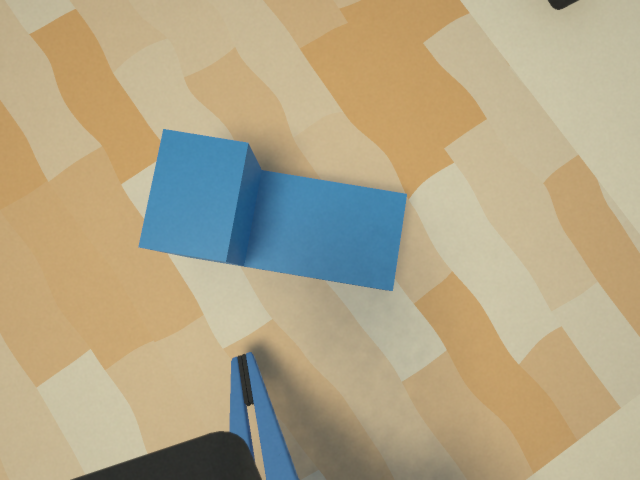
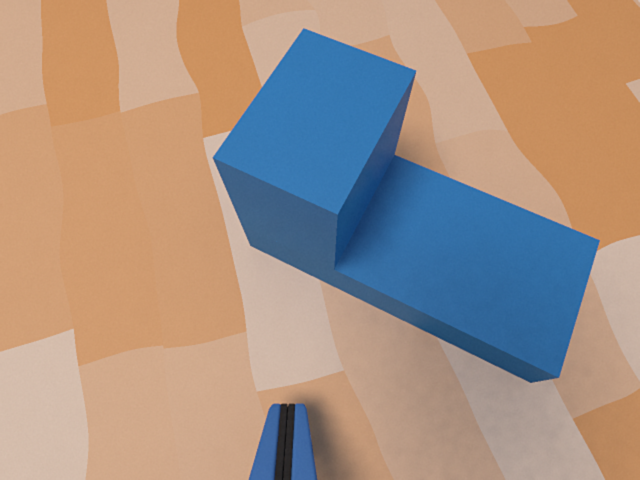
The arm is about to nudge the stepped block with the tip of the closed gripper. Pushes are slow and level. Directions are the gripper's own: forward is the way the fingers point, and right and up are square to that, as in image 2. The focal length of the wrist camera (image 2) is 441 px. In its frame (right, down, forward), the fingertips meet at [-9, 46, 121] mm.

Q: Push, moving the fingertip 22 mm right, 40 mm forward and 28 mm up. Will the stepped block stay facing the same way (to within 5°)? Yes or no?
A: Yes
